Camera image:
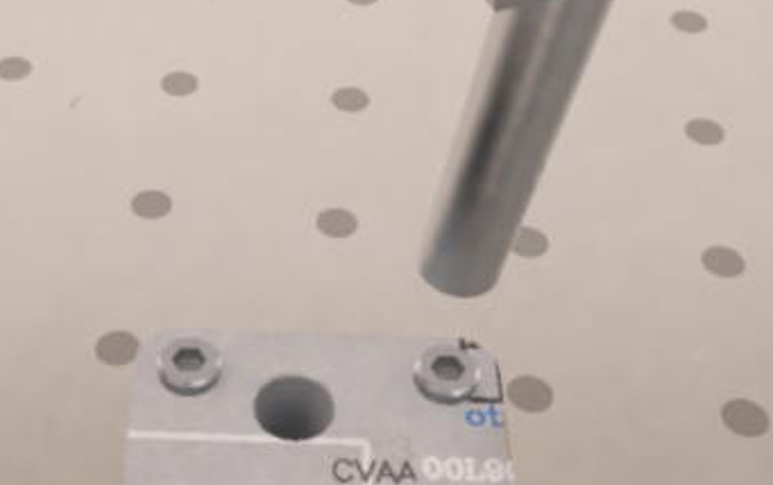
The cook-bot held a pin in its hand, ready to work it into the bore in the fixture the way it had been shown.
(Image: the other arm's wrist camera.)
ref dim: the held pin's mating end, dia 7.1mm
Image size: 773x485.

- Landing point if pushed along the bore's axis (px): (422, 411)
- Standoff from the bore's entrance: 20.3 mm
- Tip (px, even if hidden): (456, 269)
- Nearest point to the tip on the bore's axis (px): (307, 264)
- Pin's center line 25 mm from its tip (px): (541, 35)

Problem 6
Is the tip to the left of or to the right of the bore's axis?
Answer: Right

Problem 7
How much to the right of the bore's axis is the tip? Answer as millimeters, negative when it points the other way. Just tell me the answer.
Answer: +12.2
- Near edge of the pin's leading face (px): (453, 295)

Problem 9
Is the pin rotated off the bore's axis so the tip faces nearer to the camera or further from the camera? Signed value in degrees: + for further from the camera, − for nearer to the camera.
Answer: +3
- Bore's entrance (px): (294, 406)
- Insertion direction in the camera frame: [0.00, 0.60, 0.80]
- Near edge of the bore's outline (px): (287, 438)
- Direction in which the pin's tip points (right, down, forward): [-0.06, 0.54, 0.84]

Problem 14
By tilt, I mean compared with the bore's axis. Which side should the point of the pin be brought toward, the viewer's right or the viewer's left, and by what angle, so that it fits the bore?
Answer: The viewer's right, 4°

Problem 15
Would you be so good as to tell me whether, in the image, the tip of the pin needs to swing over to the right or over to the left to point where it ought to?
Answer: It needs to swing 4° over to the right.
